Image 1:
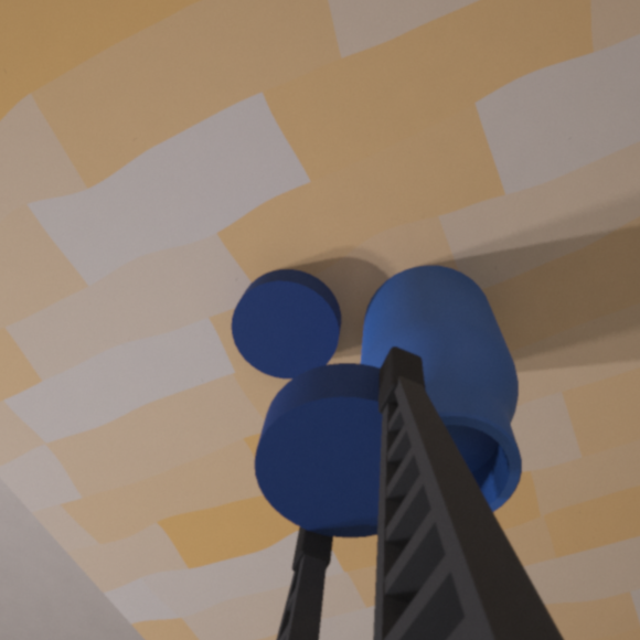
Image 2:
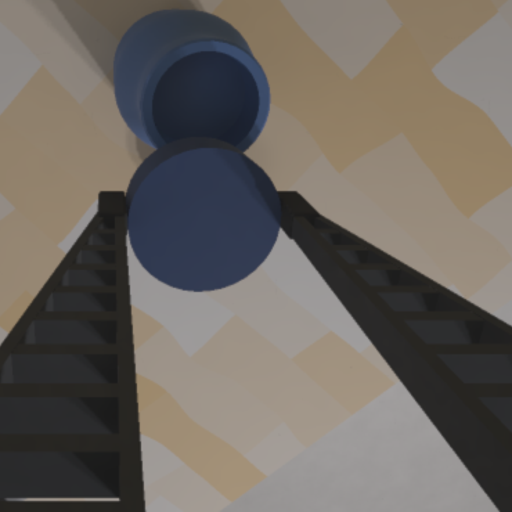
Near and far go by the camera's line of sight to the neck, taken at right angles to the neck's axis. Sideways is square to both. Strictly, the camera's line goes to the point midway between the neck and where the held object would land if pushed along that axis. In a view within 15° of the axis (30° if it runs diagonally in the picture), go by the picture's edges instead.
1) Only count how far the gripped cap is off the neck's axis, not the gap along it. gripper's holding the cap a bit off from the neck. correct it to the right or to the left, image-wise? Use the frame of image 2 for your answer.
to the right
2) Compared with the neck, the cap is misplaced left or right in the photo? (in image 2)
Left
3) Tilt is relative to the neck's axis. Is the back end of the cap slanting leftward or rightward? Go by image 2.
It slants rightward.
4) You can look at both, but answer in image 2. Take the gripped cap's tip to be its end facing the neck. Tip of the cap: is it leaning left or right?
Left.
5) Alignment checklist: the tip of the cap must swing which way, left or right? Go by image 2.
right
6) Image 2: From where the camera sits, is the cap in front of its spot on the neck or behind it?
behind
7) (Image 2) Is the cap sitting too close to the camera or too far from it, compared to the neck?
Too far
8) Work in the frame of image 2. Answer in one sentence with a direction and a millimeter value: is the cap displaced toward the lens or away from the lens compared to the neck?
It is displaced 27.4 mm away from the lens.
